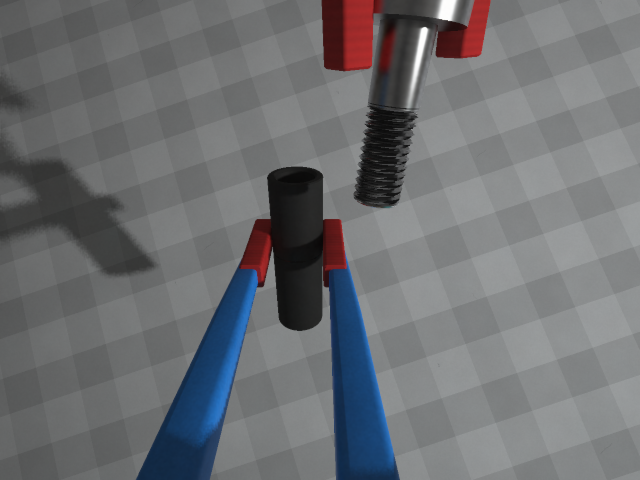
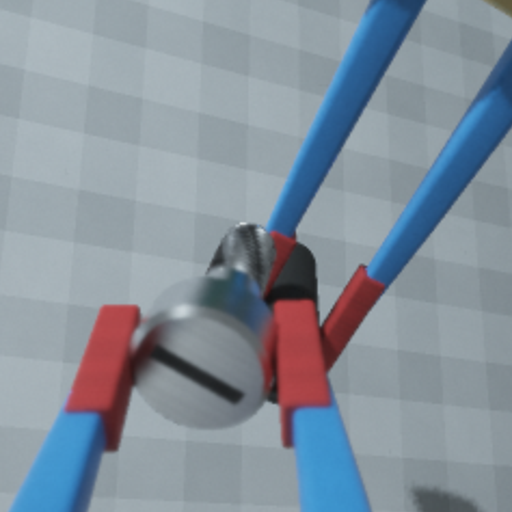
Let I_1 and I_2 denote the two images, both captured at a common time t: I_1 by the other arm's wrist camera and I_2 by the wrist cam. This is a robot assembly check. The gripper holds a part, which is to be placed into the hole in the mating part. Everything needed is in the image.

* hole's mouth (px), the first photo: (295, 175)
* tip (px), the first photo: (375, 200)
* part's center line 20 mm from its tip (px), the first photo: (391, 118)
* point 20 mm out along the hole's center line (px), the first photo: (292, 110)
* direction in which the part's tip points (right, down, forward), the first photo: [-0.10, 0.88, 0.46]
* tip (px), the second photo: (249, 248)
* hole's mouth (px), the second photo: (284, 375)
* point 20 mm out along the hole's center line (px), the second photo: (283, 426)
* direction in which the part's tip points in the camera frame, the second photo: [0.15, -0.51, 0.84]
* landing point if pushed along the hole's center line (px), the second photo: (249, 243)
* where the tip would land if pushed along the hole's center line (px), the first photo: (374, 209)

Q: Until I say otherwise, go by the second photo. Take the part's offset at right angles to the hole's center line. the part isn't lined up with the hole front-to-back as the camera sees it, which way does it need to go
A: back, away from the camera

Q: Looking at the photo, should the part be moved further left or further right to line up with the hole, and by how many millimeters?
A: Further right, 9.6 mm

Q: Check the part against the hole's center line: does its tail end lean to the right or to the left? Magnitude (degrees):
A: 6° left

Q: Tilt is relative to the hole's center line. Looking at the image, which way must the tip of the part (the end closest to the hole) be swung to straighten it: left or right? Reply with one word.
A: left

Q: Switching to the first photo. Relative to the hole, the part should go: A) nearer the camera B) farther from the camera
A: B

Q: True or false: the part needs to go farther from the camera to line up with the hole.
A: True
